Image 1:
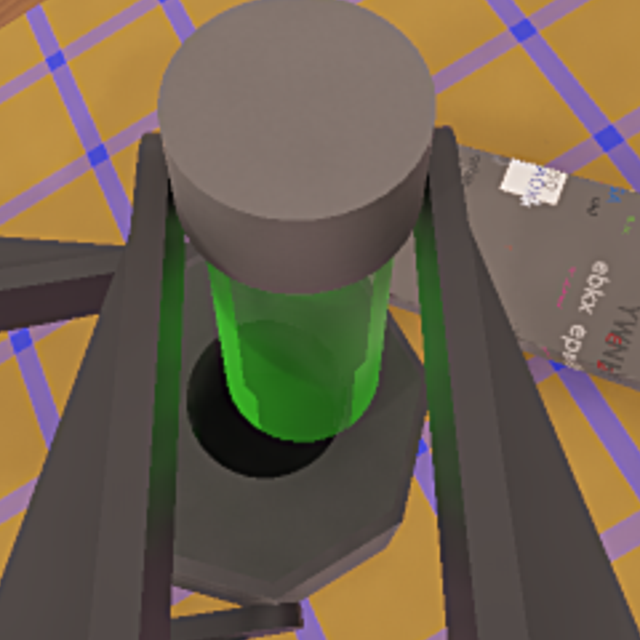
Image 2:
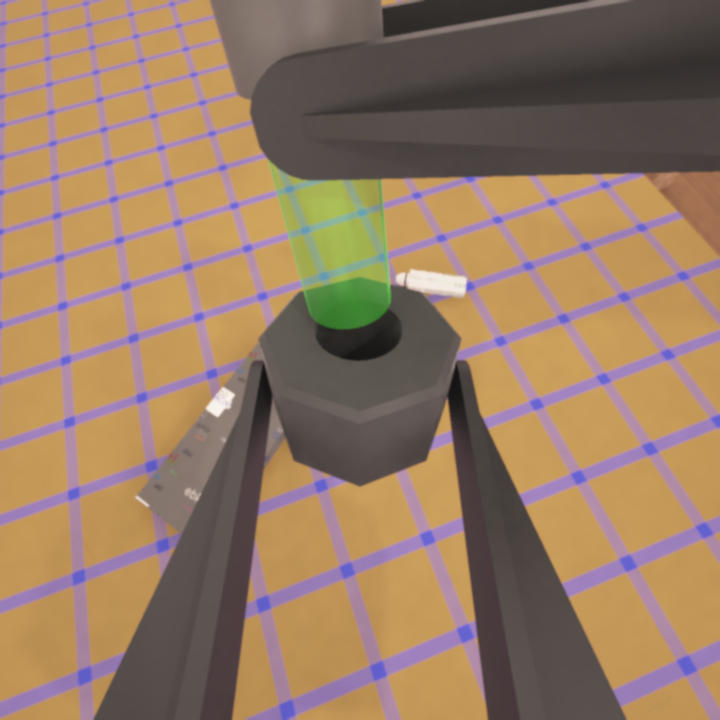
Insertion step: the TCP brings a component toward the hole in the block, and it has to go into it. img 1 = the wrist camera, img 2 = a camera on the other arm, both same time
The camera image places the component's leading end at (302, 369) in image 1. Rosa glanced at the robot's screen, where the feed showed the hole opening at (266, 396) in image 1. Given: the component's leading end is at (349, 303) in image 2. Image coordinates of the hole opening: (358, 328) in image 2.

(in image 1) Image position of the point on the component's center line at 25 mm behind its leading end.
(301, 290)
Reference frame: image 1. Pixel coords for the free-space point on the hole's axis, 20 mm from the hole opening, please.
(263, 357)
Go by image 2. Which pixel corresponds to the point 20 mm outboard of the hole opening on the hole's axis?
(358, 262)
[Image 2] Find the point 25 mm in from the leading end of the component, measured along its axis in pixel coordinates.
(334, 214)
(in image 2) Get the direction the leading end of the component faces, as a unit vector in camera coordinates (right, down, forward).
[0.12, 0.67, 0.73]
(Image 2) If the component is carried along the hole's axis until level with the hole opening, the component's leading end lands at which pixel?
(350, 314)
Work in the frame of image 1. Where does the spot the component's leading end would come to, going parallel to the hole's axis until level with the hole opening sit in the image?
(302, 376)
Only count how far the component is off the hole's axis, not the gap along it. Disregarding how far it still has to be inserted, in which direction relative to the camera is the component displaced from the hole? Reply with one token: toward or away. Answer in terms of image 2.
away
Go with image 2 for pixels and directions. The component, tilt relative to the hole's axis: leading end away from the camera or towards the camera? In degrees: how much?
0.2 degrees away
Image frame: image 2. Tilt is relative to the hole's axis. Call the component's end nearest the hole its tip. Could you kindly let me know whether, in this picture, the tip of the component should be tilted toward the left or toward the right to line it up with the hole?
The tip should be tilted toward the left.
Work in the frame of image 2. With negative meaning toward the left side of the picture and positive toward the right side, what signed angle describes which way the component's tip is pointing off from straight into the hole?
+6.7°
